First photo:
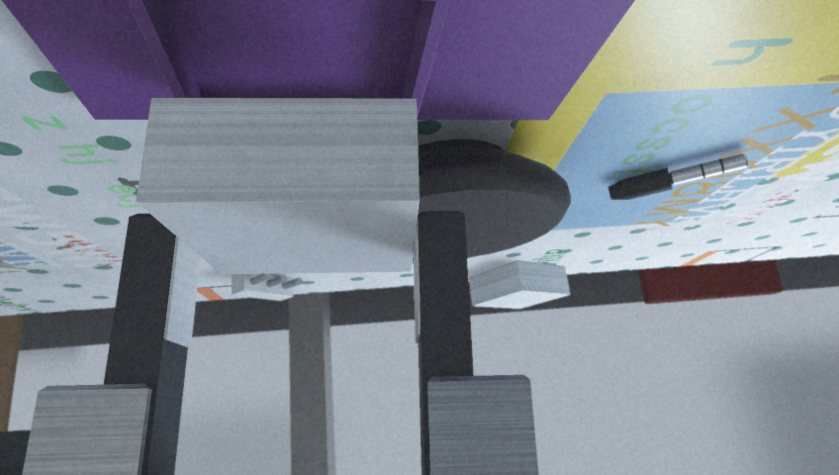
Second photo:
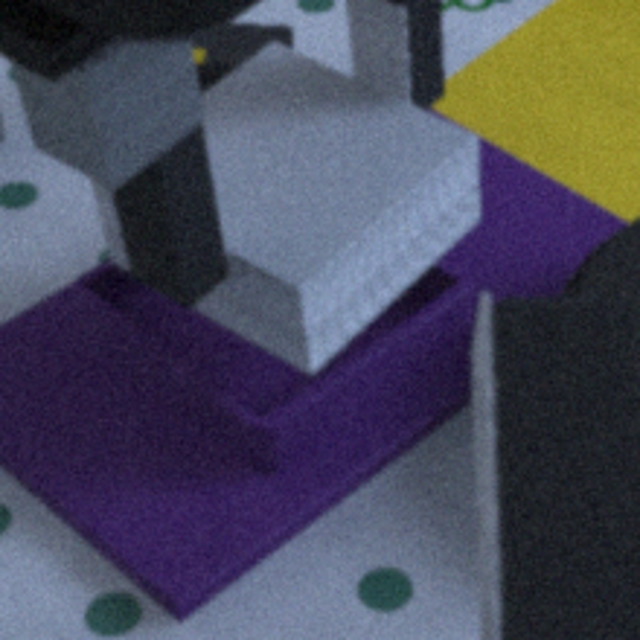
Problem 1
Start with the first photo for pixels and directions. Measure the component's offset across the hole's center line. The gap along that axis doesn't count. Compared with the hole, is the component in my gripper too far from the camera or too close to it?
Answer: It's too far from the camera.

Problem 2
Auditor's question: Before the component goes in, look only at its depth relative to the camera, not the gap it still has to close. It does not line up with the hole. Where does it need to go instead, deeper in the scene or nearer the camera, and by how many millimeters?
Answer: Nearer the camera, 8.2 mm

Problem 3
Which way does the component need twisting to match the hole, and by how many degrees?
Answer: Clockwise, 6°

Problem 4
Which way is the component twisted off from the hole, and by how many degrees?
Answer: Counterclockwise, 6°

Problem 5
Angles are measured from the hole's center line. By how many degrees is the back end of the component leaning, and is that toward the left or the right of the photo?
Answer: 4°, toward the left.

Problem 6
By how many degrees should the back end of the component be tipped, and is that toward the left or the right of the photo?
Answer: 4°, toward the right.

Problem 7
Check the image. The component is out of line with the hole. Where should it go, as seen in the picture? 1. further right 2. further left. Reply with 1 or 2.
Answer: 2
